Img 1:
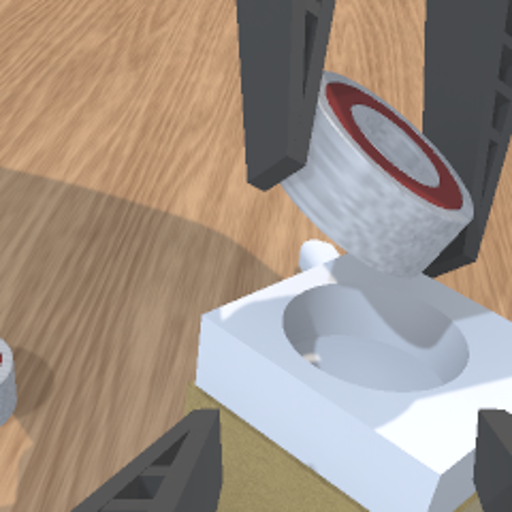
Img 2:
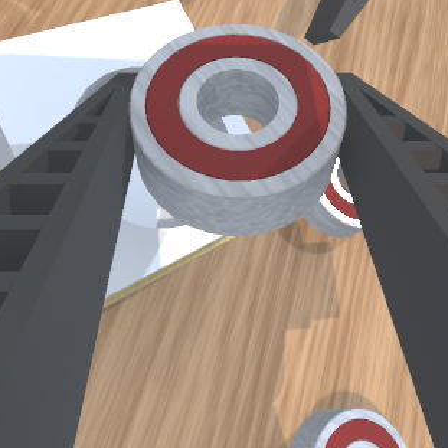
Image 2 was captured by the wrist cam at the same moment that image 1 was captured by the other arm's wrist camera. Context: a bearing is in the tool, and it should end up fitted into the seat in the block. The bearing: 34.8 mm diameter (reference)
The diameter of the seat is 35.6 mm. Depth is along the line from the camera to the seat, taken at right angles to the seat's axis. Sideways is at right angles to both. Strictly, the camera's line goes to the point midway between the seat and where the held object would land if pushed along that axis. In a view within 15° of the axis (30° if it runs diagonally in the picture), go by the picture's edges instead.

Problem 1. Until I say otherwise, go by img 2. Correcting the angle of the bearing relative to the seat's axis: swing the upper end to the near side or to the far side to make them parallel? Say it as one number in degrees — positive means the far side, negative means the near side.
9

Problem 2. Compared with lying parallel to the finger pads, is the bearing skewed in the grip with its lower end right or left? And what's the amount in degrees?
0°

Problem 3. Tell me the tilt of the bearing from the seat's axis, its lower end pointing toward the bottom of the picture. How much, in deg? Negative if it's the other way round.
25
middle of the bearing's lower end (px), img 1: [349, 203]
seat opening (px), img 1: [376, 333]
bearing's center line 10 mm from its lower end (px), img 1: [386, 158]
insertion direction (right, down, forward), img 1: [-0.17, 0.74, 0.65]
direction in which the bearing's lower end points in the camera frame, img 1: [-0.60, 0.58, 0.55]
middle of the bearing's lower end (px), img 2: [235, 145]
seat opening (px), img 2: [154, 143]
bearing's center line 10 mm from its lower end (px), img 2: [237, 111]
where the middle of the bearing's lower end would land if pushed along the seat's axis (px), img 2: [186, 184]
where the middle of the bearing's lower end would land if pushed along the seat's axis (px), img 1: [326, 310]
